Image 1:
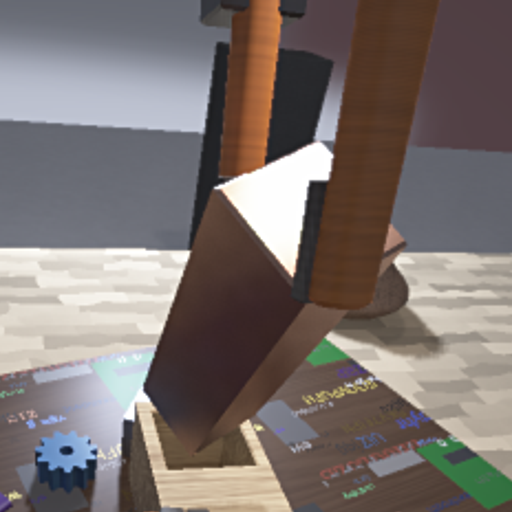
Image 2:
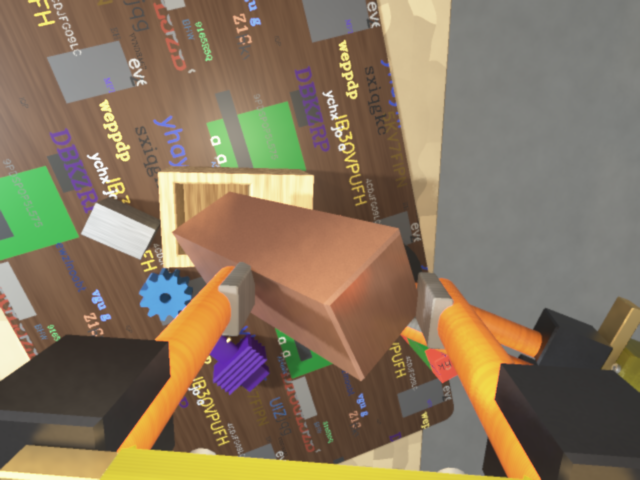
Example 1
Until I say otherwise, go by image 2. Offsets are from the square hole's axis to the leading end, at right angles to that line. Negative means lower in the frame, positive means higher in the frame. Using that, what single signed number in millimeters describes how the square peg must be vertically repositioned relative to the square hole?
+6.3 mm

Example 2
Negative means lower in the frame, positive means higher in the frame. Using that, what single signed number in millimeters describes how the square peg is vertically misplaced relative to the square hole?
-6.3 mm

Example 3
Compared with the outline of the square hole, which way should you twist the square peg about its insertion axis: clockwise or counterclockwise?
Twist it clockwise.

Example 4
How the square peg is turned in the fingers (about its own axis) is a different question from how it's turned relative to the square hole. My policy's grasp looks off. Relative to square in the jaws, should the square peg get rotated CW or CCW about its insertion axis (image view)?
CW

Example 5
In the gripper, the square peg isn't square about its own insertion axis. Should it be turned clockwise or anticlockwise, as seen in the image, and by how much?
clockwise, 30°

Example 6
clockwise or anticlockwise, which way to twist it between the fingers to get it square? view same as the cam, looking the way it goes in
clockwise

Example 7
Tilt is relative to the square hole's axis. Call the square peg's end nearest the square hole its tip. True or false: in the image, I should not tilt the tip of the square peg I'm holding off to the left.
True

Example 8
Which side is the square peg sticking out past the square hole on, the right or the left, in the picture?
right

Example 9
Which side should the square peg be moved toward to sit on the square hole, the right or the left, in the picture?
left

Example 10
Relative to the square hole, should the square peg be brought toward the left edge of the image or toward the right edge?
It should be brought toward the left edge.
